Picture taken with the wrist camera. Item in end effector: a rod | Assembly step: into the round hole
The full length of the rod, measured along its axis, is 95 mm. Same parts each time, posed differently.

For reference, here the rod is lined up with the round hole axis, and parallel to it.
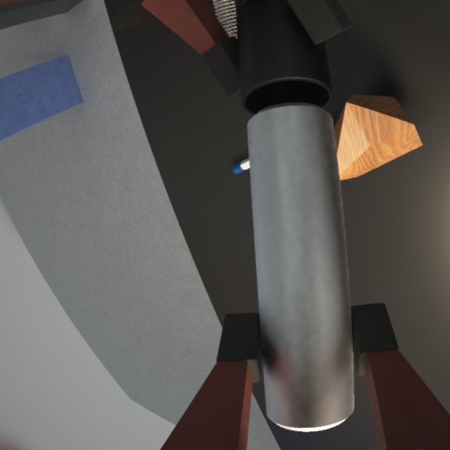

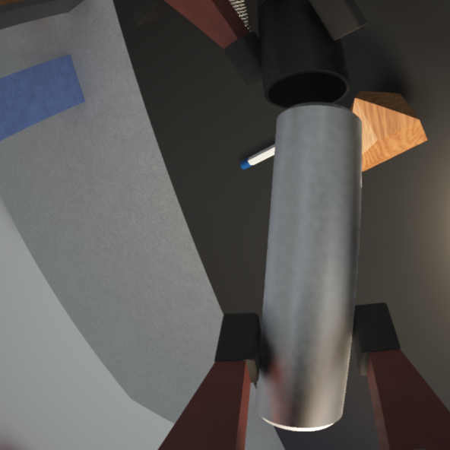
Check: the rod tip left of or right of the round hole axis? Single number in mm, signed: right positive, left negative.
3
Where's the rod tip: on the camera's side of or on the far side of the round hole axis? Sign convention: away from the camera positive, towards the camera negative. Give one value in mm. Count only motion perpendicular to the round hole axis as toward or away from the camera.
-6
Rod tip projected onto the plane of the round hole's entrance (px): (315, 83)
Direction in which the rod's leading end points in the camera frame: [0.08, -0.99, 0.11]

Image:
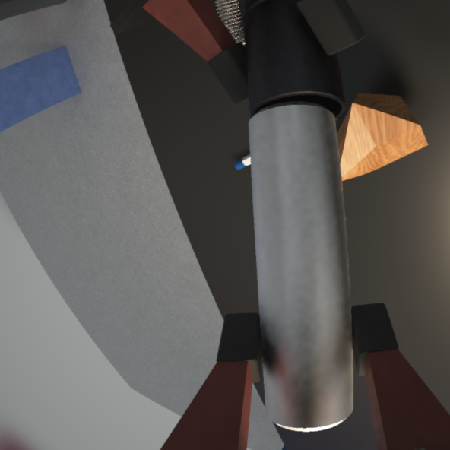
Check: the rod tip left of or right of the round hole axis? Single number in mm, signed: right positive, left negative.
-2
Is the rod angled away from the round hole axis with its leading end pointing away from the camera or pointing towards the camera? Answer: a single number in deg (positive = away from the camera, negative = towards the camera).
1
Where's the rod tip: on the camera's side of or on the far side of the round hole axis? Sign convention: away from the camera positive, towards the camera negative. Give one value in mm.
1
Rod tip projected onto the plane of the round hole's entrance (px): (290, 114)
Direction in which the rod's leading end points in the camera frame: [-0.06, -0.99, 0.10]

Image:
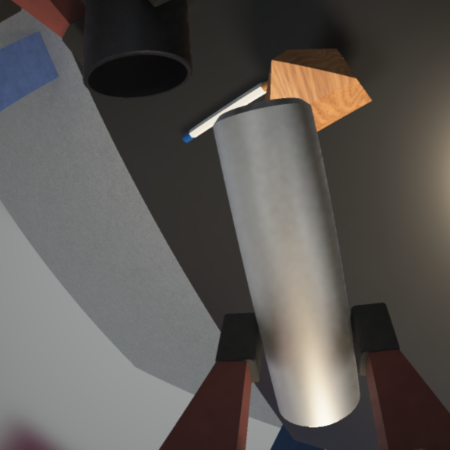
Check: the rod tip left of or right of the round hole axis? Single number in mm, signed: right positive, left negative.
33
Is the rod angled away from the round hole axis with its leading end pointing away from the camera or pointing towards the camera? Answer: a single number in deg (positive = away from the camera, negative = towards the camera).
-8
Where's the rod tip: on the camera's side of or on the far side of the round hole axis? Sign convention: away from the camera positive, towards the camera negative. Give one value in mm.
2
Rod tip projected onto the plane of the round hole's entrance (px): (254, 67)
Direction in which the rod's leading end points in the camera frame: [-0.21, -0.97, -0.15]

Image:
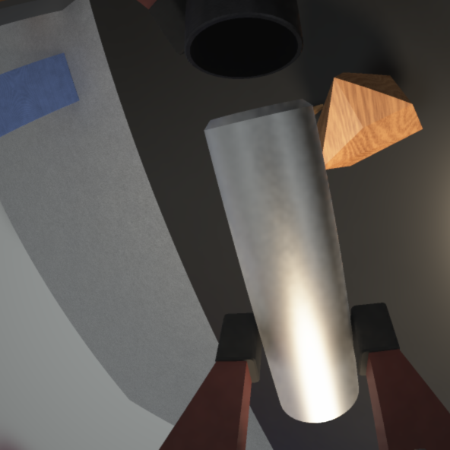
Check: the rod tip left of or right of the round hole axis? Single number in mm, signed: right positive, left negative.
2
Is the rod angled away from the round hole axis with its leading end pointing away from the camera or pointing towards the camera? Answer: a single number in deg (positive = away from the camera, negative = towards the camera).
-24
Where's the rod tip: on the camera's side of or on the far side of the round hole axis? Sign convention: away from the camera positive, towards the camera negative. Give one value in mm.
3
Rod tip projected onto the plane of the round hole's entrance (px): (252, 56)
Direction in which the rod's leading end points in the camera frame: [-0.23, -0.93, -0.29]

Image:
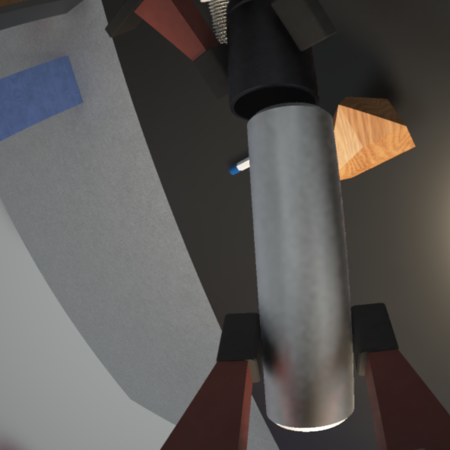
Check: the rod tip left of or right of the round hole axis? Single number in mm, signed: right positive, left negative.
4
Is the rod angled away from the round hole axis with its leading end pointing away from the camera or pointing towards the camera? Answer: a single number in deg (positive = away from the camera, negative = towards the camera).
0
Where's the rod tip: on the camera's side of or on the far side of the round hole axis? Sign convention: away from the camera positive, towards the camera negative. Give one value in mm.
-4
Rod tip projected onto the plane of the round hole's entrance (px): (287, 99)
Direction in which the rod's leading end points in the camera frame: [-0.07, -0.99, 0.12]

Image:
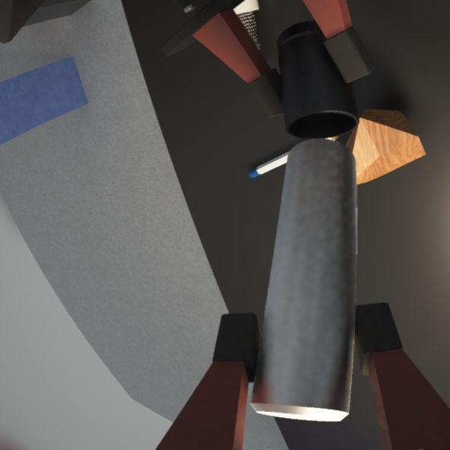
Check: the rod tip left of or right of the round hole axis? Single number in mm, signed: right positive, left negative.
-2
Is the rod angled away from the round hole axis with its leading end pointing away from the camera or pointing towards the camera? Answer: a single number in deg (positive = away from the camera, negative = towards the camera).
28
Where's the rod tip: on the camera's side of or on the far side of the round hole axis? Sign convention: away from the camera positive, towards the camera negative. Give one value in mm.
0
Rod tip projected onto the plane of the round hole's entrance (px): (317, 127)
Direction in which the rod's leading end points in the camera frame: [0.15, -0.83, 0.55]

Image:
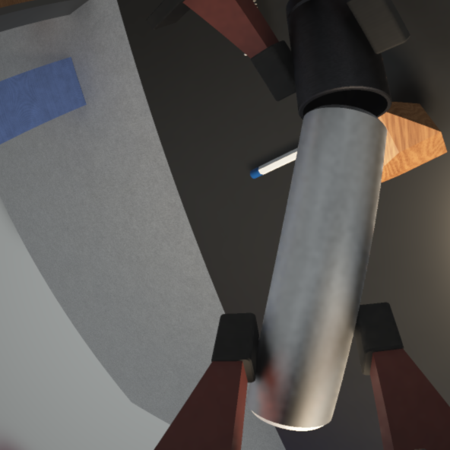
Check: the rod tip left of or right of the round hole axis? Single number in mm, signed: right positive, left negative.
0
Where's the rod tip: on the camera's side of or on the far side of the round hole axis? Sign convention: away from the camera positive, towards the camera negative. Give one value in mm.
2
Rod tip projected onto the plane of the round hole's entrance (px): (344, 112)
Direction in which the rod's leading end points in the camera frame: [0.20, -0.97, 0.10]
